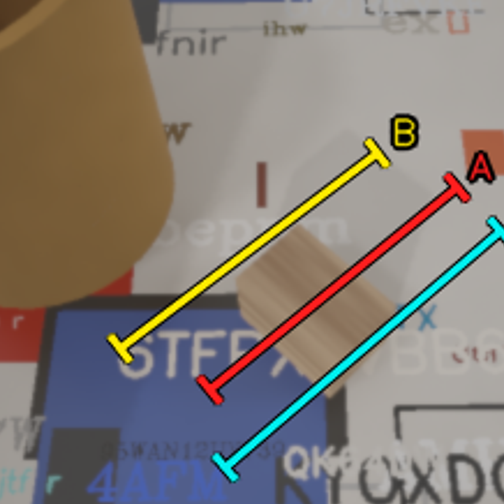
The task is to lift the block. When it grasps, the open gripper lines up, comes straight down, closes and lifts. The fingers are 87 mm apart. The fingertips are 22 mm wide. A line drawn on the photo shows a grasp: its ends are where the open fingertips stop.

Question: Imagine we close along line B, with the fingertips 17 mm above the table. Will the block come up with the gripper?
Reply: Yes
